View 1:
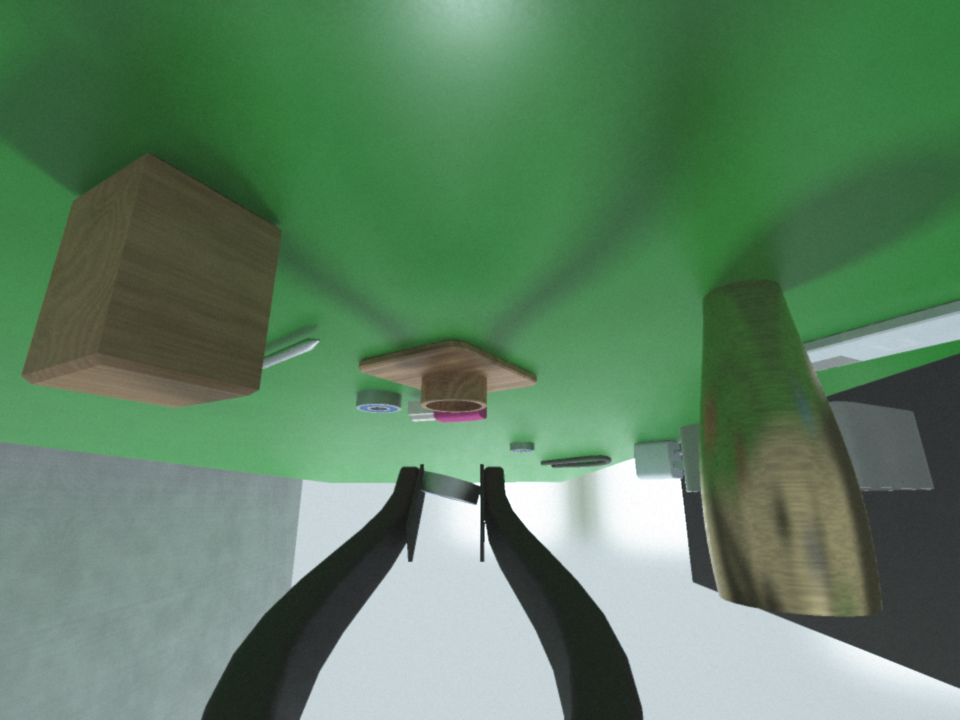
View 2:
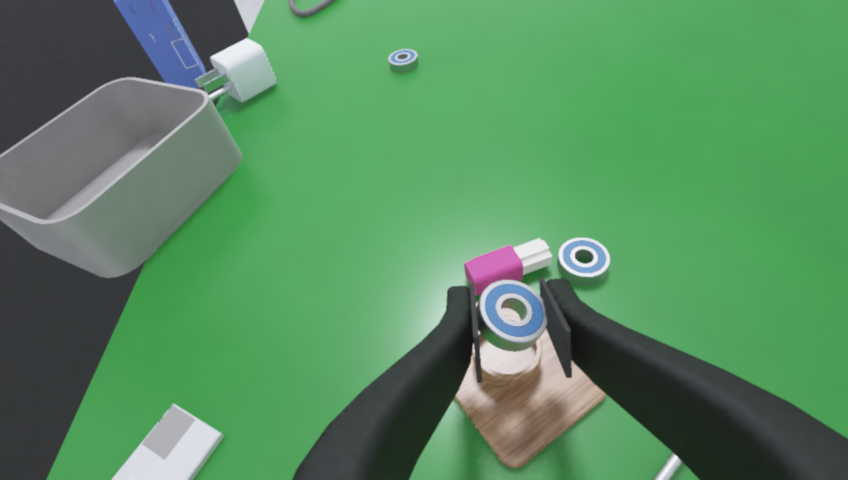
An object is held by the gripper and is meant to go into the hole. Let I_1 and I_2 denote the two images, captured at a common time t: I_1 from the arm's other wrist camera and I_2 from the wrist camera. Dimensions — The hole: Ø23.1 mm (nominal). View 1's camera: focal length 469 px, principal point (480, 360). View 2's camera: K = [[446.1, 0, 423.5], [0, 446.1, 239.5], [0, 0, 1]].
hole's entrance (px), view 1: (453, 406)
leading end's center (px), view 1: (453, 479)
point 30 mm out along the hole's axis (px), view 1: (452, 481)
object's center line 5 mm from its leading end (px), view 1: (449, 492)
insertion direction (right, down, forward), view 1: [0.00, -0.96, 0.29]
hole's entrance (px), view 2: (506, 345)
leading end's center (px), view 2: (508, 319)
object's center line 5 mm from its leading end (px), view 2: (512, 312)
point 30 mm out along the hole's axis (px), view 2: (507, 305)
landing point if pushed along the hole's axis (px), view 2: (506, 357)
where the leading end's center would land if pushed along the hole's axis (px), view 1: (454, 403)

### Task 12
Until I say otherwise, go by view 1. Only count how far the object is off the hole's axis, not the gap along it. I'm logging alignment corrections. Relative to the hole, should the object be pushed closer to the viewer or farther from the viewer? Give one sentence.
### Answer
It should be pushed farther from the viewer.

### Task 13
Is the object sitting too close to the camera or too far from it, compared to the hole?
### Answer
Too close

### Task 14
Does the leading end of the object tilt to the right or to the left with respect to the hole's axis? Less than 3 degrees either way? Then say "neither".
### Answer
right

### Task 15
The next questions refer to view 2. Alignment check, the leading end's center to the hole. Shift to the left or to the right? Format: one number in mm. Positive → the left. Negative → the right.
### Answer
0.3

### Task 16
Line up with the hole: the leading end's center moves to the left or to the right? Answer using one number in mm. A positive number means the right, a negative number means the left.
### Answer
-0.3
